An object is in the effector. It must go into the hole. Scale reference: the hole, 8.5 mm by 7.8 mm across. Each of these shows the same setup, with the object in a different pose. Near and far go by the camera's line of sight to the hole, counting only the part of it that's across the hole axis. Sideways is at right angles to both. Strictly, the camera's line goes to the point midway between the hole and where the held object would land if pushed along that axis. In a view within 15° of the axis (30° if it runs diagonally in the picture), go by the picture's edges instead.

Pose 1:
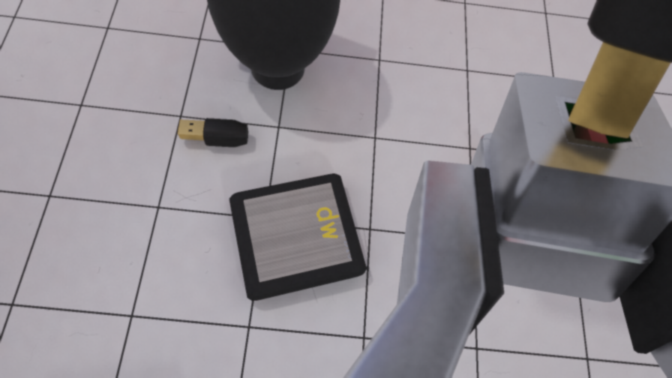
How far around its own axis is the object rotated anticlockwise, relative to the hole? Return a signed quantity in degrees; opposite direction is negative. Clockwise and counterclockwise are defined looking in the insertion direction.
-28
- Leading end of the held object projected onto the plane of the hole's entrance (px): x=597, y=130

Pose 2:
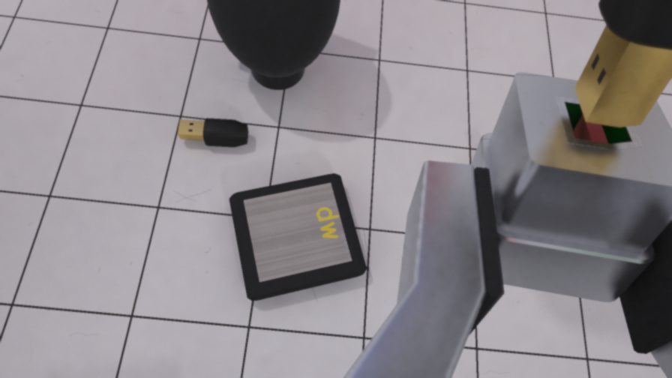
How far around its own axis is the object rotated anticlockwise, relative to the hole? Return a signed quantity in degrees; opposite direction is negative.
0
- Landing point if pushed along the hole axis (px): x=598, y=123
